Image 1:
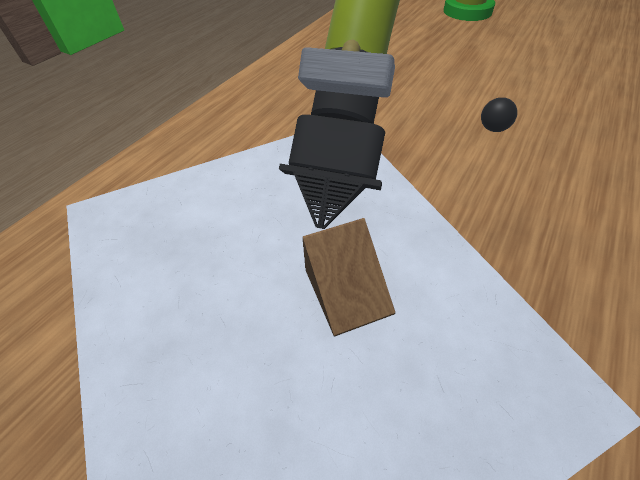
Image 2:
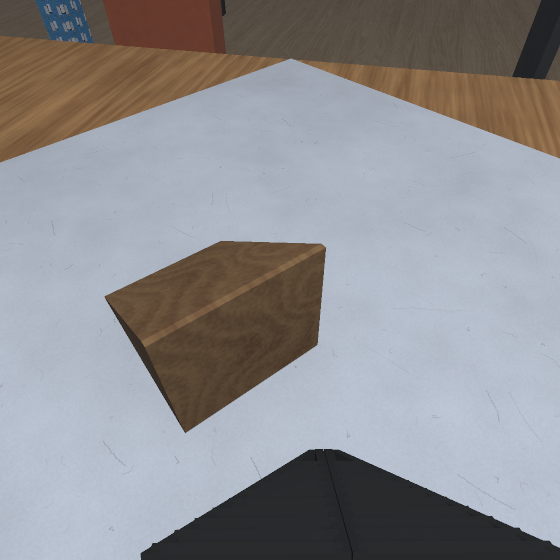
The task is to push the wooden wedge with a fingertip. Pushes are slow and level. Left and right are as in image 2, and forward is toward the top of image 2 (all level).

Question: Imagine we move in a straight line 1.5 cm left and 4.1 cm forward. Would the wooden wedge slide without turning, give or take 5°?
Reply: No.

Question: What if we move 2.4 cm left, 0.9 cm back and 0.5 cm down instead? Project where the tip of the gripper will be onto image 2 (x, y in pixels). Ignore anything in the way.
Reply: [237, 498]
